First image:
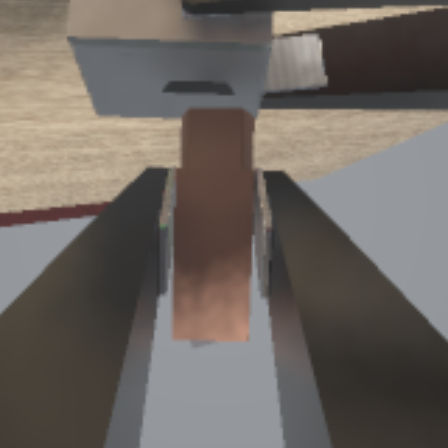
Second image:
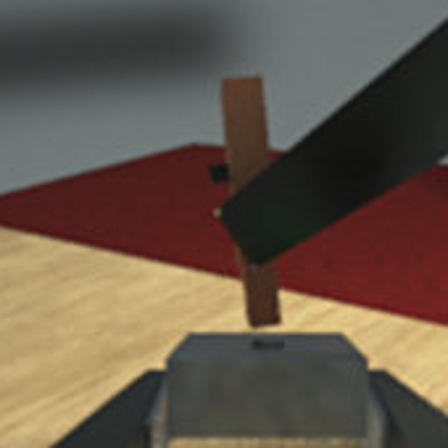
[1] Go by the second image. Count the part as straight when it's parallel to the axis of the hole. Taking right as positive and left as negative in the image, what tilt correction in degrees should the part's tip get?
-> -5.8°
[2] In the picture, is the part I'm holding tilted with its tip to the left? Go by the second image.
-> No
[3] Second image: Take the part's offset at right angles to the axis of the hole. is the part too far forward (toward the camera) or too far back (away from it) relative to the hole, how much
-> too far forward, 4 mm
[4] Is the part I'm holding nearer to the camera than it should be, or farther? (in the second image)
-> It's nearer than it should be.
